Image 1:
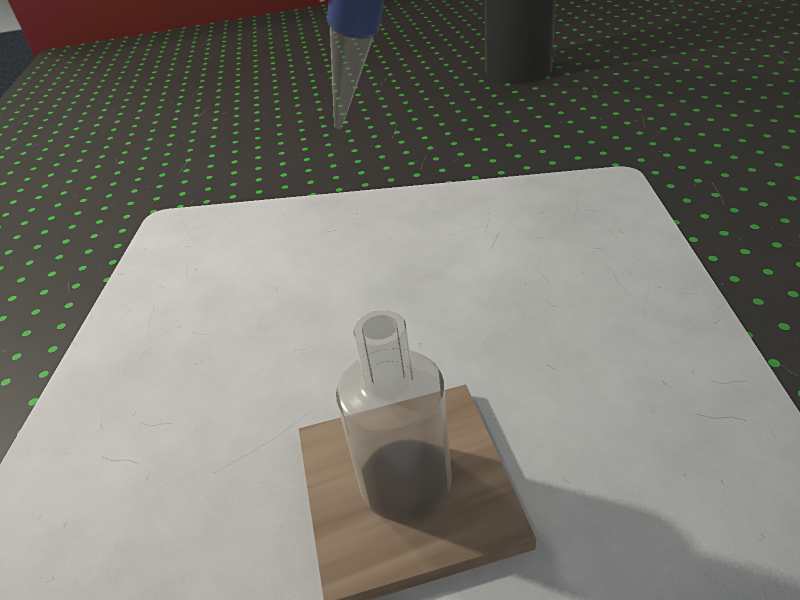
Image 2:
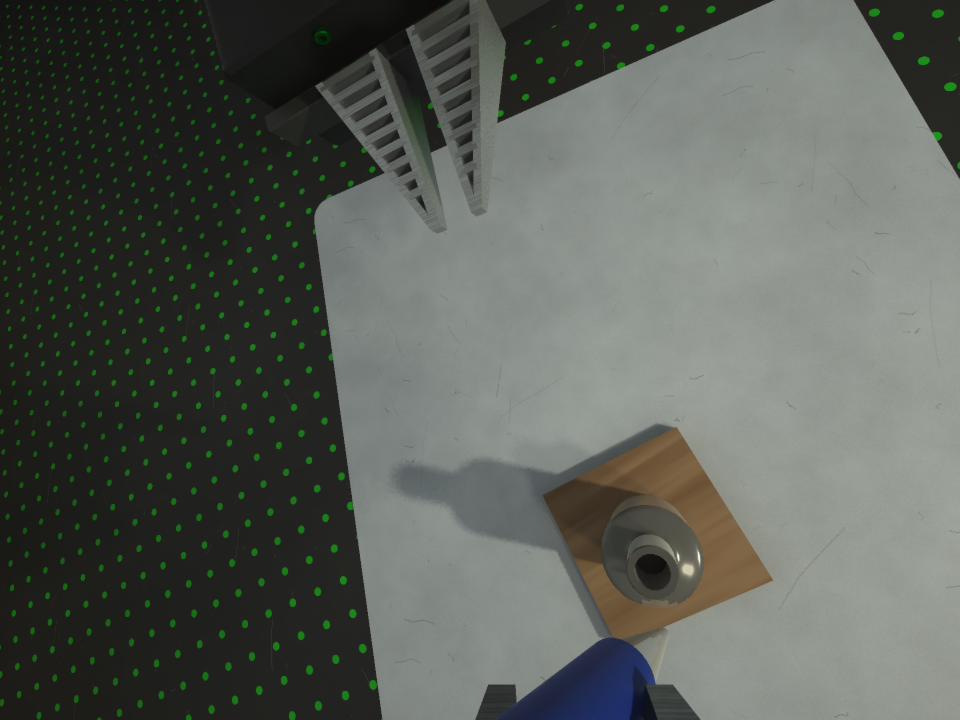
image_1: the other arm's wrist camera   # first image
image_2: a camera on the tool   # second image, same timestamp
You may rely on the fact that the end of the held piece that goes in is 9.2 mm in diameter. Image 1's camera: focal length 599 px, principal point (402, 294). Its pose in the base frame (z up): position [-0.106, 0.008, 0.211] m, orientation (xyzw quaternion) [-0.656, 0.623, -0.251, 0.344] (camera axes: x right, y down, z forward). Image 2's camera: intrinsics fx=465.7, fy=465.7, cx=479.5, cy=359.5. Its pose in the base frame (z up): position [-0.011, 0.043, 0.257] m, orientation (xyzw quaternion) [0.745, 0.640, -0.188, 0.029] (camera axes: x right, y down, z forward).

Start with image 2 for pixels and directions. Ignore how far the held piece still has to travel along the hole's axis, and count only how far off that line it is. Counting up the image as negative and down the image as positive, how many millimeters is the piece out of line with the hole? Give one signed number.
-3 mm
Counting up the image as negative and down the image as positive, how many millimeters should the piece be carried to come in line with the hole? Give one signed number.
+3 mm
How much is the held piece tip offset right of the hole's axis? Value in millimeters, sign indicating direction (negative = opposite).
1
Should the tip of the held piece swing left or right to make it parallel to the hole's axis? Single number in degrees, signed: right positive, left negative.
-18
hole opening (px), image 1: (379, 327)
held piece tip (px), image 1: (338, 126)
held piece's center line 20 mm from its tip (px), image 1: (350, 40)
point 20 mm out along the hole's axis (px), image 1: (370, 275)
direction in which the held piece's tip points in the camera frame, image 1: [-0.20, 0.70, 0.68]
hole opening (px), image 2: (652, 572)
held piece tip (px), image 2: (664, 633)
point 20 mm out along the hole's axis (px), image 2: (654, 588)
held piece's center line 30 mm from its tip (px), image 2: (602, 694)
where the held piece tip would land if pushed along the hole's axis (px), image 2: (653, 561)
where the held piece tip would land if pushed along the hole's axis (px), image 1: (375, 334)
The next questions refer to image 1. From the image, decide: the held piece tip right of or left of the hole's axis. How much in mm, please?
left, 2 mm
